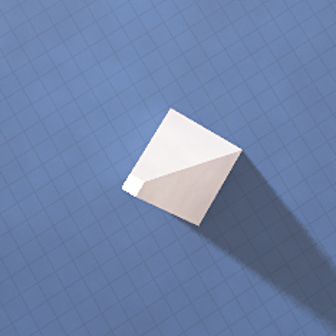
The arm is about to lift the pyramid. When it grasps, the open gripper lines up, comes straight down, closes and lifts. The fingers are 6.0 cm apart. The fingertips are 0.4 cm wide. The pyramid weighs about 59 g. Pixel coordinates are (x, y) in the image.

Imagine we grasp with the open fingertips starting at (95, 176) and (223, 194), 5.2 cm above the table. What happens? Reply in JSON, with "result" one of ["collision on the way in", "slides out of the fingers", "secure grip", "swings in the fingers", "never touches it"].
{"result": "secure grip"}
